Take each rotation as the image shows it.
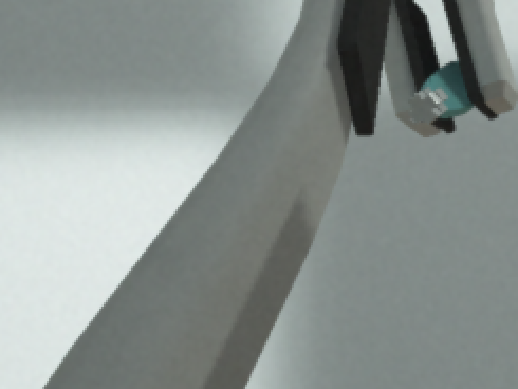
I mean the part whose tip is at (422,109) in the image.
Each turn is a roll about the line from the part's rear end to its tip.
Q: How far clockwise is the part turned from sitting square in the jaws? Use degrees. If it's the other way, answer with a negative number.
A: -25
